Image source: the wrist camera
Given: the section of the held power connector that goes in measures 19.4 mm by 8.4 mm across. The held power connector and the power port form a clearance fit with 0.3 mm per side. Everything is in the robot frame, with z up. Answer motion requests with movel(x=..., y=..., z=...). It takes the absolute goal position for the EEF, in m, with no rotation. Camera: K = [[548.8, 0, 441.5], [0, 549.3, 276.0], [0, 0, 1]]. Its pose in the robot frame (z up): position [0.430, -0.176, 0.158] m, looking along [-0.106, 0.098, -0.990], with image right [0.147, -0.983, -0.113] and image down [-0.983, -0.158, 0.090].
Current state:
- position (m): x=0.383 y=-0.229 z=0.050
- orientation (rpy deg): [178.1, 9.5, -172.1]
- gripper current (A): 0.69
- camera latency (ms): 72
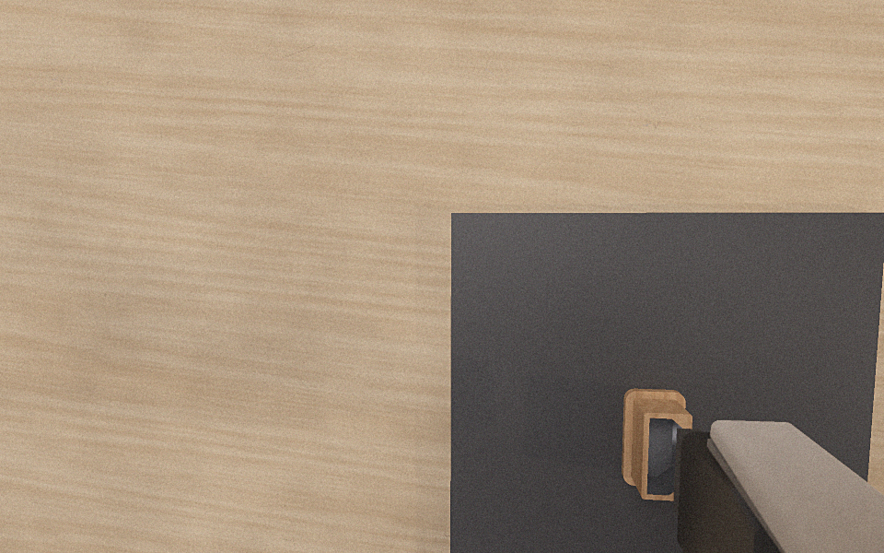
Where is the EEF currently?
x=0.383 y=-0.229 z=0.050
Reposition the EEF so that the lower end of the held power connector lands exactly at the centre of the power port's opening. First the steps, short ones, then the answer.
Now at x=0.383 y=-0.229 z=0.050
Move by x=-0.002 y=0.003 z=-0.010
x: 0.383 - 0.002 = 0.381
y: -0.229 + 0.003 = -0.226
z: 0.050 - 0.010 = 0.040
Answer: movel(x=0.381, y=-0.226, z=0.040)
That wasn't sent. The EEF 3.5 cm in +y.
movel(x=0.383, y=-0.194, z=0.050)
